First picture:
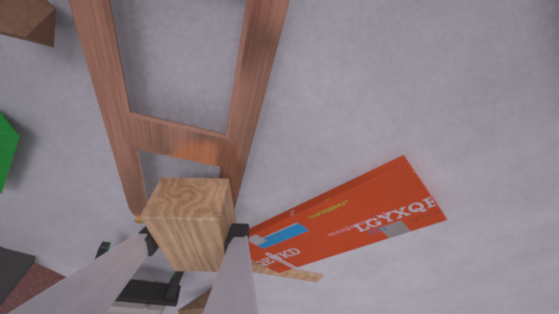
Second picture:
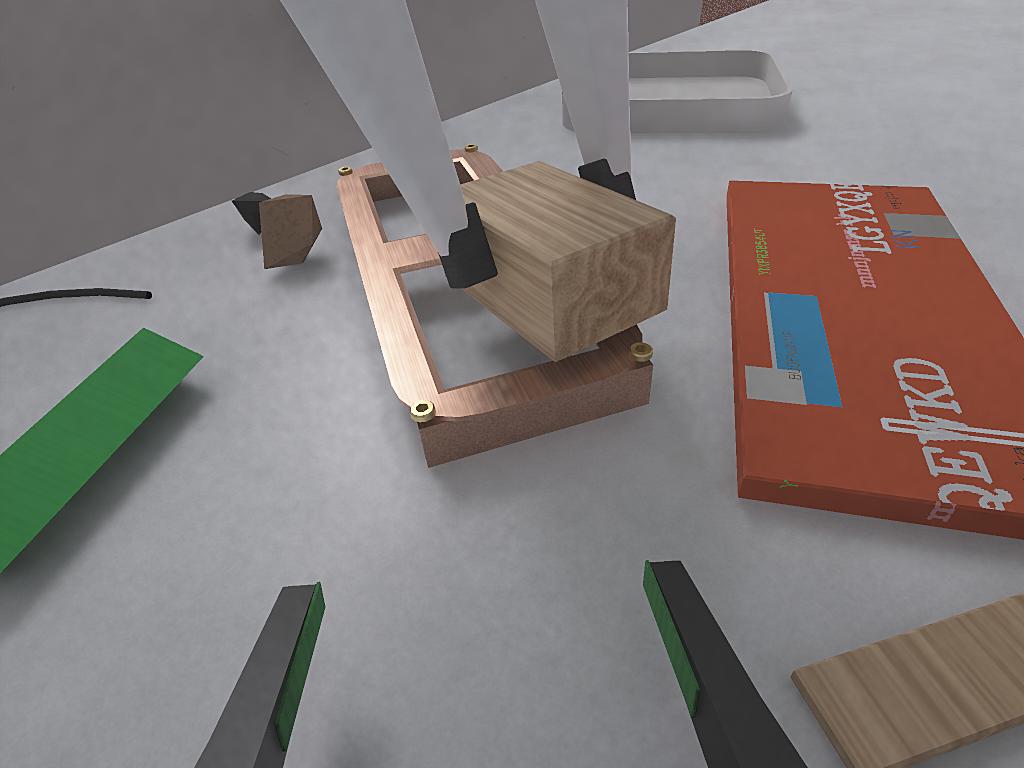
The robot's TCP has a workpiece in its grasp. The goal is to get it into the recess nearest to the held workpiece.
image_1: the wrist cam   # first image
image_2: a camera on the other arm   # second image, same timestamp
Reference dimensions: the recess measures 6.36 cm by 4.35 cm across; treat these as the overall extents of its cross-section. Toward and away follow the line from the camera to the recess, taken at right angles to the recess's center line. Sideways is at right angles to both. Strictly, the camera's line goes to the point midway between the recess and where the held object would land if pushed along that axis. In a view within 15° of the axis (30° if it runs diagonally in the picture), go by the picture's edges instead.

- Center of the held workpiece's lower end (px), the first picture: (205, 208)
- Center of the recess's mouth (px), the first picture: (180, 194)
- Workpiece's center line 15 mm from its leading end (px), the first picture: (199, 228)
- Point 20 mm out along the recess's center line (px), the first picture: (168, 222)
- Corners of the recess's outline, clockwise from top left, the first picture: (136, 150), (220, 168), (211, 226), (148, 215)
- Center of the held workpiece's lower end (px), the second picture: (548, 294)
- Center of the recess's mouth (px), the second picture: (489, 303)
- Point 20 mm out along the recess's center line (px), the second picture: (482, 243)
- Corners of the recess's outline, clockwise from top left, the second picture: (399, 270), (522, 242), (600, 345), (444, 387)
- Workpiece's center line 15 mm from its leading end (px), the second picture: (546, 247)
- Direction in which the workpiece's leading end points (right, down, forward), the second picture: [0.08, 0.78, 0.62]
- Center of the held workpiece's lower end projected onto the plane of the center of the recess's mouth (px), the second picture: (548, 301)
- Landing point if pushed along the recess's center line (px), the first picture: (206, 205)
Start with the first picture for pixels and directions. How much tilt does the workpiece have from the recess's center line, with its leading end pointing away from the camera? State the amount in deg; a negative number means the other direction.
+3
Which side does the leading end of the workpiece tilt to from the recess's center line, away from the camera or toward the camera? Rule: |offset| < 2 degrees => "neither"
Away
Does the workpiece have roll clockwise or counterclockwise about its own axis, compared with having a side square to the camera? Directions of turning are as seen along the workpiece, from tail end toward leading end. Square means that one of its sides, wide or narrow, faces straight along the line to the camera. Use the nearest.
Counterclockwise
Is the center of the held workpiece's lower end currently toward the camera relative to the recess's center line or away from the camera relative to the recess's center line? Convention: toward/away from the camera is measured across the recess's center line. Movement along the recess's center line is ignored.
Away
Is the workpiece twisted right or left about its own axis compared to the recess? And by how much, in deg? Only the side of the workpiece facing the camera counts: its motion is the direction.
Left, 15 degrees
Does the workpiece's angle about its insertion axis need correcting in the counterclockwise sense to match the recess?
No.
